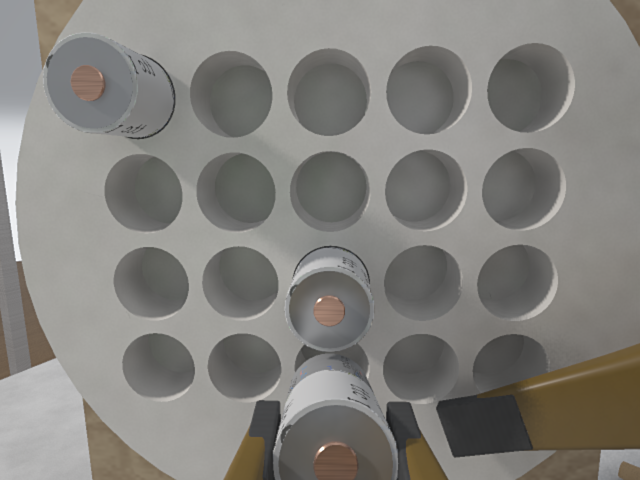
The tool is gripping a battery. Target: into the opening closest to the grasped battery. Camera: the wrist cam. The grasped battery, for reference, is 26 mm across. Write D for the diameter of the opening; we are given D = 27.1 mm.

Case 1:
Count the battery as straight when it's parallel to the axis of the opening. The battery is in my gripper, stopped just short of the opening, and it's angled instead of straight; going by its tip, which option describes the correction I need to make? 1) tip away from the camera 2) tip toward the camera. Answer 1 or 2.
2

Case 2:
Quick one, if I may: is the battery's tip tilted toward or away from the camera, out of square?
Away

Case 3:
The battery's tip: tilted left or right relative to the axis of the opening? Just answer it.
Left

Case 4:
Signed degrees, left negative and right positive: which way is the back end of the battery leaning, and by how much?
+2°

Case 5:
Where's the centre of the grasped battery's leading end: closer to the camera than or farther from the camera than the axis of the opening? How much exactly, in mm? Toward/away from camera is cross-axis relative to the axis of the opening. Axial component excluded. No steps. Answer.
Closer, 1.2 mm

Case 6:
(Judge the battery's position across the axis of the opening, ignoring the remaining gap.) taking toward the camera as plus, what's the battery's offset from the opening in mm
+1.2 mm
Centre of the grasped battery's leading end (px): (329, 394)
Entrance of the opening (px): (331, 369)
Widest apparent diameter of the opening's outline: 75 px
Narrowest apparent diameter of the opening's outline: 69 px
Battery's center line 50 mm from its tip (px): (335, 463)
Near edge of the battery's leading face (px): (330, 353)
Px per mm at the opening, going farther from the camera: 2.6
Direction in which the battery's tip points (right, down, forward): [0.00, 0.07, 1.00]
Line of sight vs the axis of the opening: 27°
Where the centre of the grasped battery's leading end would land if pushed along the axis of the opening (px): (330, 365)
